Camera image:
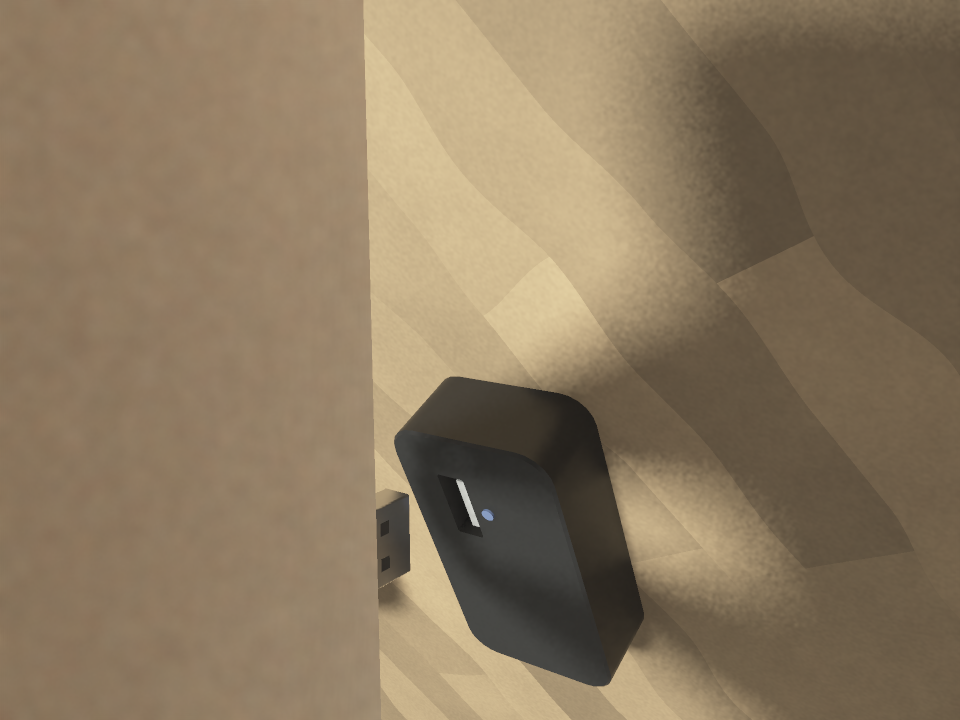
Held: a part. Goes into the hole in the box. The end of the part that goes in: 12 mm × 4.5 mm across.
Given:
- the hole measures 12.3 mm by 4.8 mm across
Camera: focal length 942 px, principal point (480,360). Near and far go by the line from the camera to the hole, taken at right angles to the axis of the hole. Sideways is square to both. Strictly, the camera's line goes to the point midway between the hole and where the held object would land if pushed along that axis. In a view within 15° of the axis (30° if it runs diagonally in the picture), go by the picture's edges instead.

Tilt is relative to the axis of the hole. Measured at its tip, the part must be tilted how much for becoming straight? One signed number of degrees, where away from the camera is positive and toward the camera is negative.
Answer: -21.0°
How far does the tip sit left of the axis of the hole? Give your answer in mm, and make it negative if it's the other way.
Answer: 5.1
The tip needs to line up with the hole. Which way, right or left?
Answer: Right
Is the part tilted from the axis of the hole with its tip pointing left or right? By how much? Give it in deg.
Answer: Right, 17.0°
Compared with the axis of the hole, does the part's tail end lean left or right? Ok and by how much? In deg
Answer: Left, 17.0°
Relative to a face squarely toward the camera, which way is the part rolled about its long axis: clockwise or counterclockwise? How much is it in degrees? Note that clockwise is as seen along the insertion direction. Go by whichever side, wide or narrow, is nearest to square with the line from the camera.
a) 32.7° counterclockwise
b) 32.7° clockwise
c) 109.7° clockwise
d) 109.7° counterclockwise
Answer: b
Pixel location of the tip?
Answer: (398,529)
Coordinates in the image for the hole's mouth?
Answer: (460,506)
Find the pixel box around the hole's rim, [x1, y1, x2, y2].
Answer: [436, 474, 483, 538]
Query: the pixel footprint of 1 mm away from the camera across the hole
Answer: 3.4
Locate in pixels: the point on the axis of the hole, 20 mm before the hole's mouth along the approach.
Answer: (384,606)
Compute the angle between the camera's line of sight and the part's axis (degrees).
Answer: 45.0°
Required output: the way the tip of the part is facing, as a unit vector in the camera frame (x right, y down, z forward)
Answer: [0.57, -0.18, 0.80]
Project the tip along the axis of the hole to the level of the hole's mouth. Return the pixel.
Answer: (433,486)
